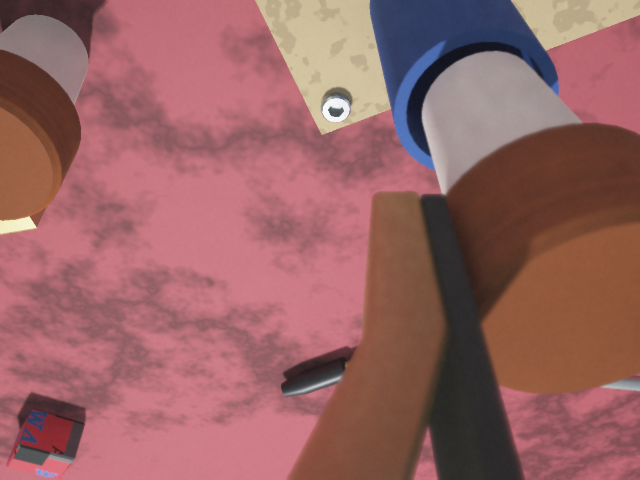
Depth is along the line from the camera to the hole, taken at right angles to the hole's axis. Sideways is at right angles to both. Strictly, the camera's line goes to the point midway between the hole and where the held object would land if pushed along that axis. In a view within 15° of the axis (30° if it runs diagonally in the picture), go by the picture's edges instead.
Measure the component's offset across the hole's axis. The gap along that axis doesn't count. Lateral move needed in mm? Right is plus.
-1 mm
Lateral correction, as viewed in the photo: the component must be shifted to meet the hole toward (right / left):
Left
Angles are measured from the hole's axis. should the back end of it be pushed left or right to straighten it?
left
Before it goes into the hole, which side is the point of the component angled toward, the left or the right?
It's angled toward the left.
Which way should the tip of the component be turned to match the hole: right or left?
Right
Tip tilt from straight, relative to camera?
3° toward the camera.
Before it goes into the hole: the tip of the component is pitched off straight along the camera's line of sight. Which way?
Toward the lens
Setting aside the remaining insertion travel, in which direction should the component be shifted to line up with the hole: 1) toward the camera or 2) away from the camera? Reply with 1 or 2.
2
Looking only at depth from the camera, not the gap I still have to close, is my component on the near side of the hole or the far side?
It's on the near side.
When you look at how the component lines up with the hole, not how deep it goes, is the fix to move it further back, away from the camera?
Yes
